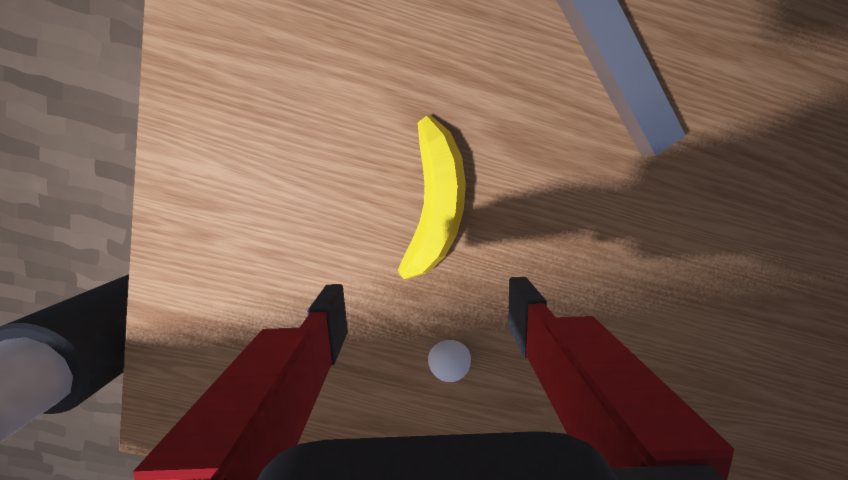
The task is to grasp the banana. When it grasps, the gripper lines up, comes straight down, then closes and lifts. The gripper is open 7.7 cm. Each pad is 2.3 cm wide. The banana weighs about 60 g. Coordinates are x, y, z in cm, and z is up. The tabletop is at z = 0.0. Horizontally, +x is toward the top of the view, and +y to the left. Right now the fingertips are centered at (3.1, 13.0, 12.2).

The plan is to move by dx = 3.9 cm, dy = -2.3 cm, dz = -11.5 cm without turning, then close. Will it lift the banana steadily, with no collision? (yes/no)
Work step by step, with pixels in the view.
Open fingertips: (404, 196) and (502, 192)
Their height above the table: 0.7 cm
Way in: clear.
The fingers overlap it by 2.0 cm from their tips.
Width at the pads: 3.1 cm
Once gripped, the pads press on it about 5° from head-on.
Weight: about 60 g
Center of mass: (436, 206), 1.0 cm horizontally from the middle of where it's gripped
The pads can hold that.
Answer: yes

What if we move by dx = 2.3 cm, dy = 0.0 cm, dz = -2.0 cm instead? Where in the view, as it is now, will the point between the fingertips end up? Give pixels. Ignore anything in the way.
(426, 247)

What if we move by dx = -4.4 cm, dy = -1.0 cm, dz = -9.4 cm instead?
(437, 303)

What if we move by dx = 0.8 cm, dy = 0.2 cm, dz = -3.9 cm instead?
(422, 264)

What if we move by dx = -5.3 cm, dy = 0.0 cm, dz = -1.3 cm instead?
(426, 382)
